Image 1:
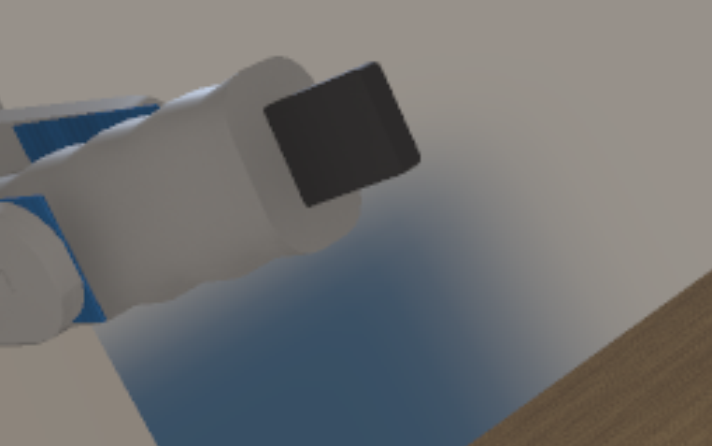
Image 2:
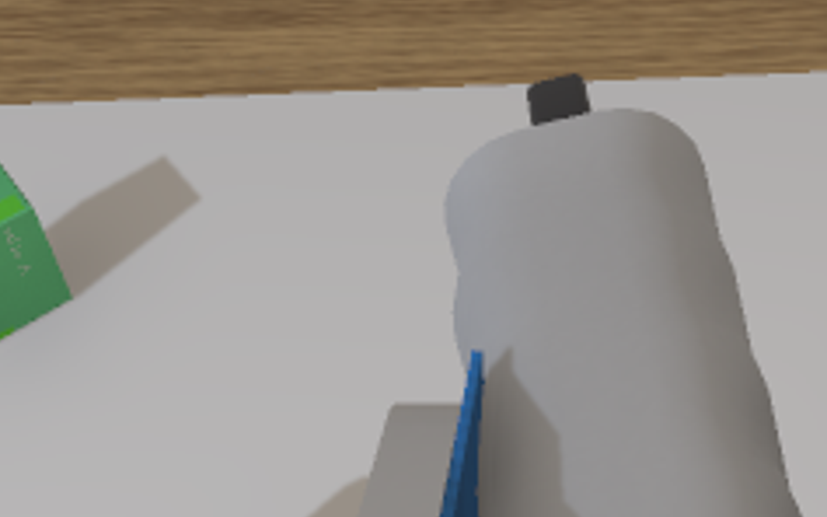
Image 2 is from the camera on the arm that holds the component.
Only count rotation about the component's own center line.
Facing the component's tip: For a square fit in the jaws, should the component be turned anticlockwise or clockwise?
anticlockwise
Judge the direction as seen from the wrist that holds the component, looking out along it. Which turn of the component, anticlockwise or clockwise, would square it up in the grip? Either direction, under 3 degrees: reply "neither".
clockwise
